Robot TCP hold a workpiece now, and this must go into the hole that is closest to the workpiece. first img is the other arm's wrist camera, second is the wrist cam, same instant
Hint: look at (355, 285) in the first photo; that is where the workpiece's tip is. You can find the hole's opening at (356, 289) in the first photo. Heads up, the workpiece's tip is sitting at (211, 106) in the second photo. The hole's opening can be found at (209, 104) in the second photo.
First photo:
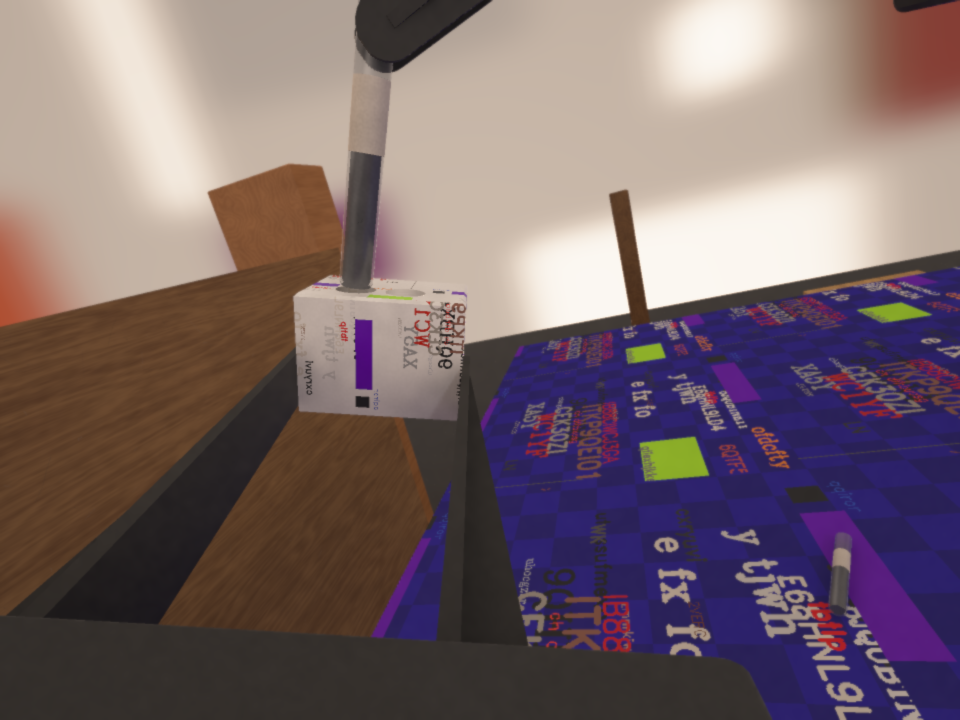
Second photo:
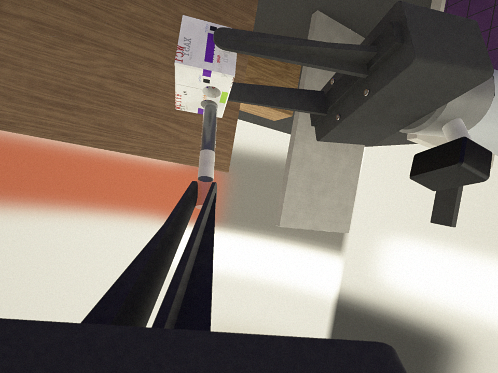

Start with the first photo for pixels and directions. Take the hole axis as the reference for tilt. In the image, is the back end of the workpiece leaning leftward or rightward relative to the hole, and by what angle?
Rightward, 5°

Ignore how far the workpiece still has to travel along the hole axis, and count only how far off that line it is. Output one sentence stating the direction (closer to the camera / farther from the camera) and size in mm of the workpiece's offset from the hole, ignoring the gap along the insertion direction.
The workpiece is 1.4 mm closer to the camera.

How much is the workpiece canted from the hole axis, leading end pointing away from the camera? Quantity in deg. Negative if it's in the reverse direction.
3

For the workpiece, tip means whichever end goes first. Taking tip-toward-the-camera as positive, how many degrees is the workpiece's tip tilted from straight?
-3 degrees
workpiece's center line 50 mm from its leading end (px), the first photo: (371, 94)
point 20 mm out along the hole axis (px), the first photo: (355, 218)
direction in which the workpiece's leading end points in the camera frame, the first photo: [-0.16, 0.93, 0.33]
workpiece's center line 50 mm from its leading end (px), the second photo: (206, 173)
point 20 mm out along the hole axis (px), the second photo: (206, 131)
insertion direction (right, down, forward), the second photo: [0.06, -0.96, 0.28]
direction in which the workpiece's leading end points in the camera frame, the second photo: [0.01, -0.93, 0.36]
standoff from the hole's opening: 1.4 mm
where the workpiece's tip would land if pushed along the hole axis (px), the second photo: (211, 105)
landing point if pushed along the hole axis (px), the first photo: (355, 290)

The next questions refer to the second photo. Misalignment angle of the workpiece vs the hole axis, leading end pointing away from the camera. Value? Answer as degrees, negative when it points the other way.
5

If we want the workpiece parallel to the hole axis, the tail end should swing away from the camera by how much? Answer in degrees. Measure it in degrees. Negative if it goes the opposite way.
5
